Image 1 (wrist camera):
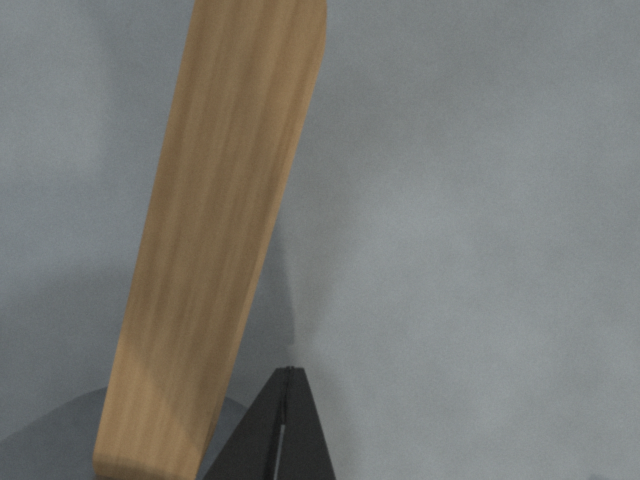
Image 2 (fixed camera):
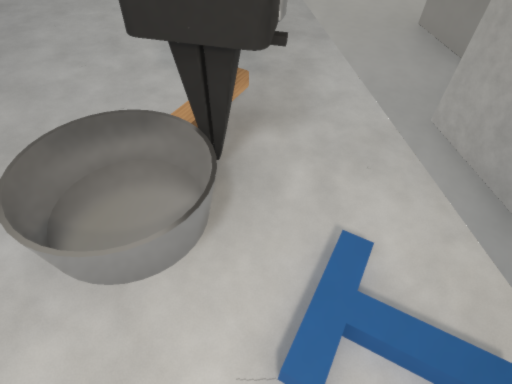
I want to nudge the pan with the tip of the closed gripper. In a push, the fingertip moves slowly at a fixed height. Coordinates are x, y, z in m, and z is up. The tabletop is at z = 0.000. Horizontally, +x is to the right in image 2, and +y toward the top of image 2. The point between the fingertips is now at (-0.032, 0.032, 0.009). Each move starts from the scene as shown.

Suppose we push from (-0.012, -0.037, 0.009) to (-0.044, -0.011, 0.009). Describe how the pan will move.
It slides, and turns counterclockwise by about 15° (seen from above).

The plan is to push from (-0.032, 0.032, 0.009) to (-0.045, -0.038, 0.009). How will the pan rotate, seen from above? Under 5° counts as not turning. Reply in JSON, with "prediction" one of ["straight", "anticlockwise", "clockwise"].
{"prediction": "clockwise"}

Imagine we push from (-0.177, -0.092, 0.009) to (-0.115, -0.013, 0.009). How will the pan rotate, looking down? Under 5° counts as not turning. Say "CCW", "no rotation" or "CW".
CW

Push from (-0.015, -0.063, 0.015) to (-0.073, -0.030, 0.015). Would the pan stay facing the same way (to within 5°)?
Yes.

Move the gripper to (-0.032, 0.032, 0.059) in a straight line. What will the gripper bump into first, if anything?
Nothing

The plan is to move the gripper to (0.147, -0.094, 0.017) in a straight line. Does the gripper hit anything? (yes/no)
no
